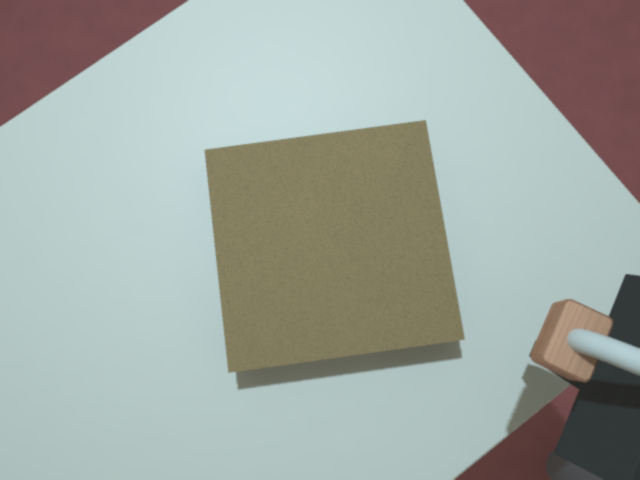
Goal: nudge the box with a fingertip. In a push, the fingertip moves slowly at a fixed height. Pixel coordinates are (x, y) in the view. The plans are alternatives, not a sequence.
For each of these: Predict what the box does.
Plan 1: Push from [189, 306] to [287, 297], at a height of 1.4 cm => It slides, and turns counterclockwise by about 20° (seen from above).
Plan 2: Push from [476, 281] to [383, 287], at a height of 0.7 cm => It slides, and turns clockwise by about 15° (seen from above).
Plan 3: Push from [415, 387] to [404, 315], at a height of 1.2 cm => It slides, and turns counterclockwise by about 10° (seen from above).
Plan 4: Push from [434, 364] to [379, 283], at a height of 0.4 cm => It slides, and turns counterclockwise by about 10° (seen from above).
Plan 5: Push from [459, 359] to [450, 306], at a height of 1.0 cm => It slides, and turns counterclockwise by about 10° (seen from above).
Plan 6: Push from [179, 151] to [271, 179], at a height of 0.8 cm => It slides, and turns clockwise by about 15° (seen from above).
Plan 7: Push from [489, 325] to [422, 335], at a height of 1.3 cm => It slides, and turns clockwise by about 10° (seen from above).
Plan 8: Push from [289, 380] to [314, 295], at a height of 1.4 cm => It slides along with almost no turn.
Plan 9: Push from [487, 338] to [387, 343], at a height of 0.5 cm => It slides, and turns clockwise by about 15° (seen from above).
